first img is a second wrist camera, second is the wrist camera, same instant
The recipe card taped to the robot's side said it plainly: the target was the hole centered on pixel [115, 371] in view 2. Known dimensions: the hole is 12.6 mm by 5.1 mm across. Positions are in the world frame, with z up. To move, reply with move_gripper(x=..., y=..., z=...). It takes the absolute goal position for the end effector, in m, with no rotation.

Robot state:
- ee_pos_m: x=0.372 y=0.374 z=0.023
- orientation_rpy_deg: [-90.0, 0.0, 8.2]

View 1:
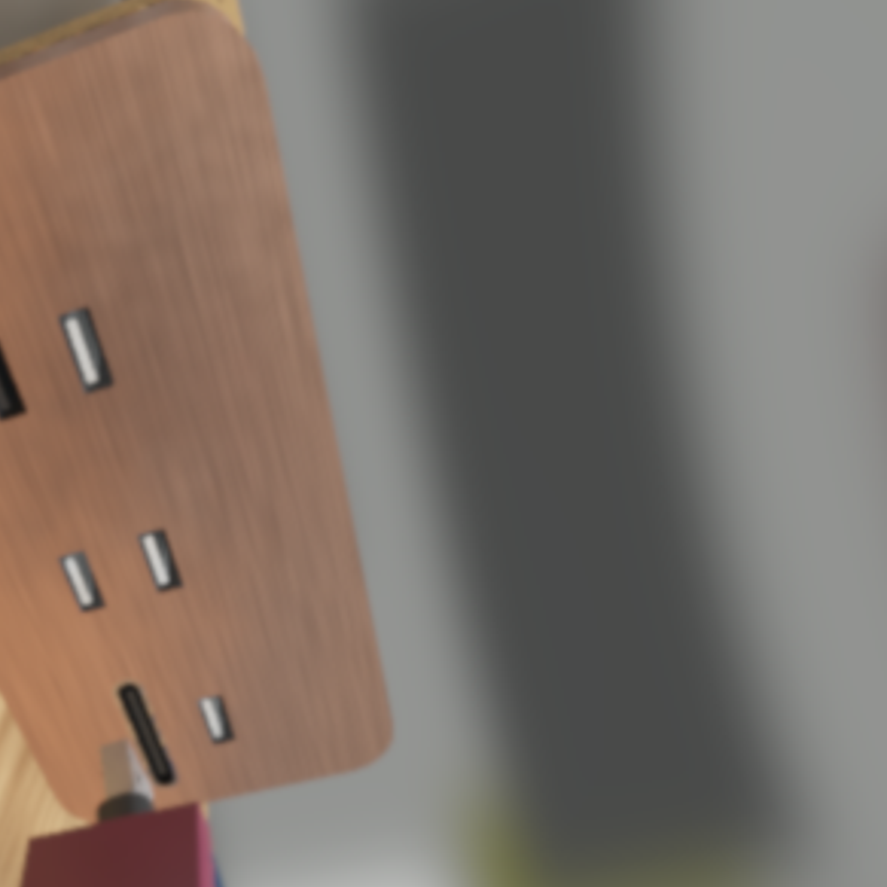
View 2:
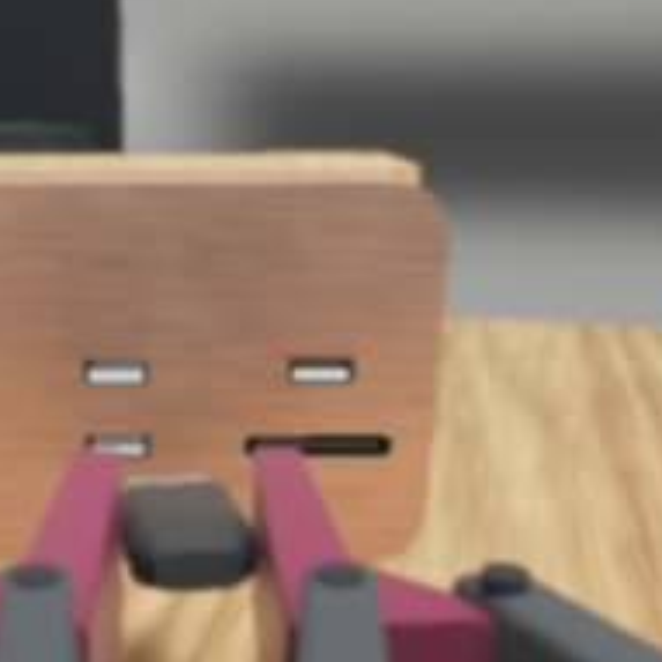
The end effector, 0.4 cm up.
move_gripper(x=0.372, y=0.374, z=0.027)
